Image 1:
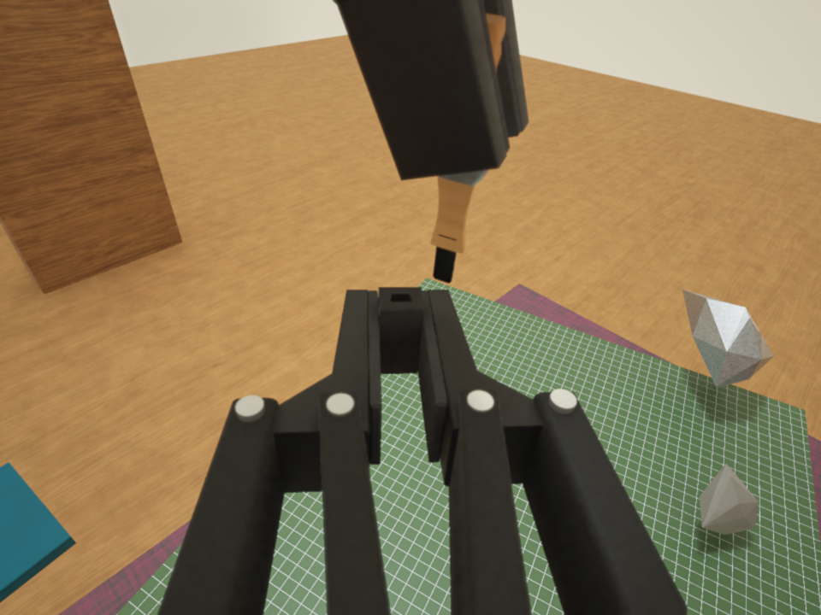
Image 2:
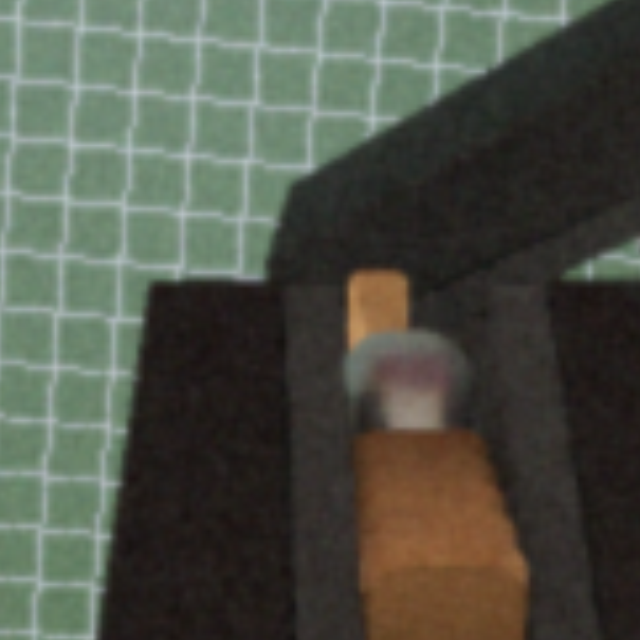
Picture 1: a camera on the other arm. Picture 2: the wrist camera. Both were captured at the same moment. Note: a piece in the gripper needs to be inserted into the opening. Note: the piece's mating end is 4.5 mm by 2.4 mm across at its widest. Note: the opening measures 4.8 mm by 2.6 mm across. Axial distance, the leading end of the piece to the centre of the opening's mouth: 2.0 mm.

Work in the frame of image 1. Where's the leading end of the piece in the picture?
(443, 278)
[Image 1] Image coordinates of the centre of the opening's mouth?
(401, 297)
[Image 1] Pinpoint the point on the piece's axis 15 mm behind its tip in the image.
(451, 222)
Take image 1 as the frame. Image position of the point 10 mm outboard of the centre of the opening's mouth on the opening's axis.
(403, 261)
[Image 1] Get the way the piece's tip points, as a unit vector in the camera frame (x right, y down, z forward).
[-0.06, 0.72, 0.69]
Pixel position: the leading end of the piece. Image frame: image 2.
(367, 305)
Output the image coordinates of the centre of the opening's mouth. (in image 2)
(515, 421)
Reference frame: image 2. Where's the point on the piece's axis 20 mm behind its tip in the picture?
(390, 410)
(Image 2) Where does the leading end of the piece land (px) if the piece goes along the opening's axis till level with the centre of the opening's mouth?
(365, 295)
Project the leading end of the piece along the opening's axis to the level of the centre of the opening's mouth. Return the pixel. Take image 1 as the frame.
(442, 285)
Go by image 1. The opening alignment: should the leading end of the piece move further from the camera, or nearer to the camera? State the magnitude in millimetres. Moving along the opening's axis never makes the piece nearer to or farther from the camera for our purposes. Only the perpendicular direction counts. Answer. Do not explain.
5 mm nearer
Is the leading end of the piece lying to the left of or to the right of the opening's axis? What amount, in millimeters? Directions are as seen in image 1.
9 mm right
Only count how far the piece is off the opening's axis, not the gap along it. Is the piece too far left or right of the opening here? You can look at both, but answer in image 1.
right
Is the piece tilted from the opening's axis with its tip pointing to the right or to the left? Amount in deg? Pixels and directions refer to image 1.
0°
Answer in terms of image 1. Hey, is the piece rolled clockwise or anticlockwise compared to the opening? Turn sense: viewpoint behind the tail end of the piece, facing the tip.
Clockwise
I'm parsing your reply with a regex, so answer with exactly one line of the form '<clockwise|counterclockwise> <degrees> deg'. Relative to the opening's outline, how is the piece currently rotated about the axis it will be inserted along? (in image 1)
clockwise 28 deg
